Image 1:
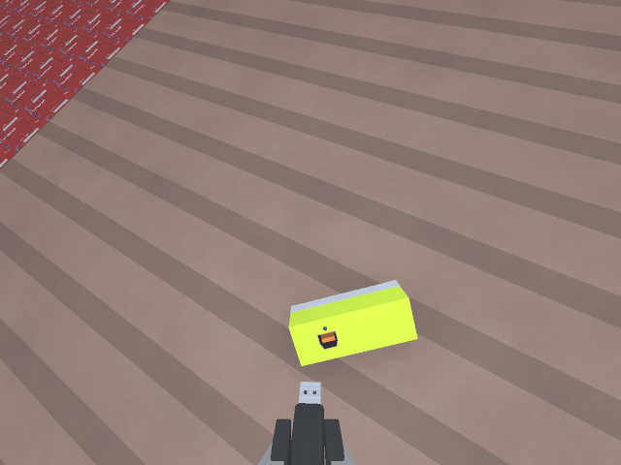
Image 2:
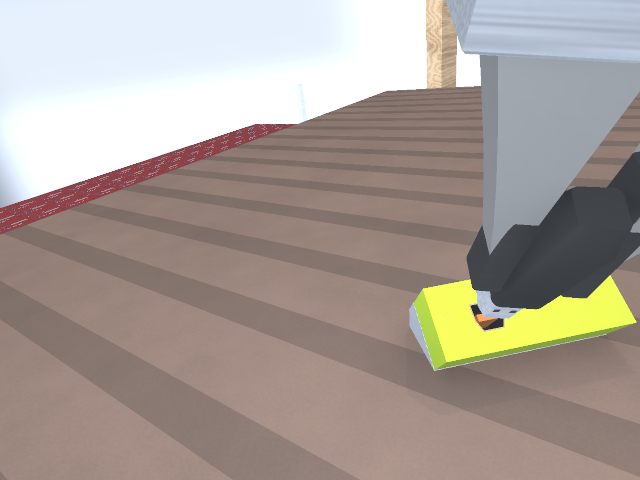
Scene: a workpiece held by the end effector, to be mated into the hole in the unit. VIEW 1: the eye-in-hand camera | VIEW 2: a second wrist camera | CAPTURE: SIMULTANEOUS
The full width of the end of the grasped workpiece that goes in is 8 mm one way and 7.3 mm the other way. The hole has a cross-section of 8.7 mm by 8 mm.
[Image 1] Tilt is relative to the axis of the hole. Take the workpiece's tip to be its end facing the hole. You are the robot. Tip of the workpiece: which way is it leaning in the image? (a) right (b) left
a

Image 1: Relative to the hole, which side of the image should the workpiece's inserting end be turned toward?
Left

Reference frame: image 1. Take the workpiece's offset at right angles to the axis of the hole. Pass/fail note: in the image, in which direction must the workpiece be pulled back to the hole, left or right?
Right

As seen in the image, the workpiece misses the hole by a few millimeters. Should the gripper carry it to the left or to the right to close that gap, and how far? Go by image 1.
To the right, 8.9 mm

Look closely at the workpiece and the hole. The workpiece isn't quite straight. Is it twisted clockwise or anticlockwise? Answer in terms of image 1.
clockwise

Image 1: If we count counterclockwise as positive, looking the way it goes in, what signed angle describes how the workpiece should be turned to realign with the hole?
16°

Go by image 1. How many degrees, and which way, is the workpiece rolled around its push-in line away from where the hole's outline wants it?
16° clockwise.

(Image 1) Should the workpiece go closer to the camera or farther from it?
Closer

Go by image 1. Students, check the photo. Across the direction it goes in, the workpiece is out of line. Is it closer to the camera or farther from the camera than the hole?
Farther

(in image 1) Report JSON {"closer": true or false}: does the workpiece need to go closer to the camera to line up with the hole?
{"closer": true}
